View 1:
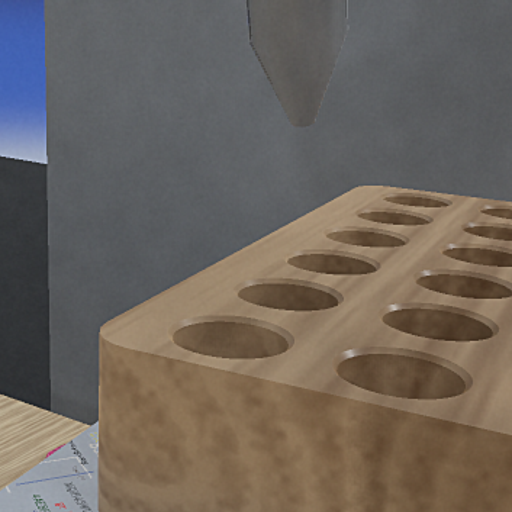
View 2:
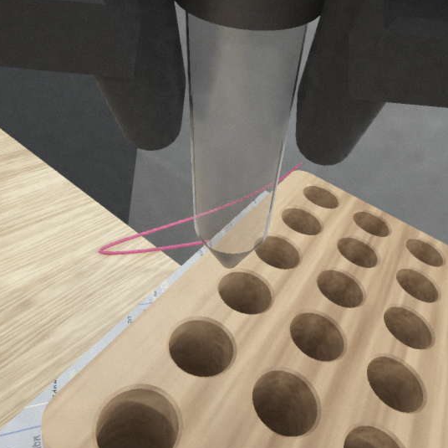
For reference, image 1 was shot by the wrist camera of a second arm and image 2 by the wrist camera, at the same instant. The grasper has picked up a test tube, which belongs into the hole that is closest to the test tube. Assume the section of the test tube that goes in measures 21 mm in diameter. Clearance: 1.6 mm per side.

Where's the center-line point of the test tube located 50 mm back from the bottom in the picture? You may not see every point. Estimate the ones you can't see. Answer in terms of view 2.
(238, 130)
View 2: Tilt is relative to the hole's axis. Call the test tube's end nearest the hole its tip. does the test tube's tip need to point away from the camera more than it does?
no
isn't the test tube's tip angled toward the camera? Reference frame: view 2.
no
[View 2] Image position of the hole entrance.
(202, 345)
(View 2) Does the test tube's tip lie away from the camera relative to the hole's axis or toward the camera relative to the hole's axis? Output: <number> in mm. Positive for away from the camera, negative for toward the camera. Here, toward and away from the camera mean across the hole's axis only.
5.3
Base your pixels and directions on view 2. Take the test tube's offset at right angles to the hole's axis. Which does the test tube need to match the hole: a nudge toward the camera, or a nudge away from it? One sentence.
It needs a nudge toward the camera.
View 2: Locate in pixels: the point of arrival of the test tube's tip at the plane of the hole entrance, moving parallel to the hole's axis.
(203, 333)
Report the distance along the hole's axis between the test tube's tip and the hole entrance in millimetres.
38.4 mm
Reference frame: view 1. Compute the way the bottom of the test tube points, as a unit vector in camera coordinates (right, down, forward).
[0.15, 0.77, 0.62]
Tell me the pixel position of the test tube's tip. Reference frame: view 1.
(303, 122)
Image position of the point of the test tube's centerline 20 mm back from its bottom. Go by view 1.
(298, 29)
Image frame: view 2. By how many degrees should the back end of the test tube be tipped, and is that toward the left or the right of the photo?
9°, toward the right.
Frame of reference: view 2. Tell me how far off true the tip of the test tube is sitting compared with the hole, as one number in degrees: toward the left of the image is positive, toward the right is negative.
-9°
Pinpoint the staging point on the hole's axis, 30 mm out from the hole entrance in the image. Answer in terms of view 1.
(302, 165)
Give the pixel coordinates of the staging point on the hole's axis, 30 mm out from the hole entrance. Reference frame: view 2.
(221, 291)
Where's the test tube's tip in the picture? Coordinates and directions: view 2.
(229, 261)
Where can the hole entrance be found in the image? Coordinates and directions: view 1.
(288, 293)
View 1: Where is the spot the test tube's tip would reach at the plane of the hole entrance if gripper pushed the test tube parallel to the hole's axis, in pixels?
(285, 286)
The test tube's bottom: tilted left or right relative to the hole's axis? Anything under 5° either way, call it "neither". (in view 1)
right
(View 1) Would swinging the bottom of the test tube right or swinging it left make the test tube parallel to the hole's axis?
left
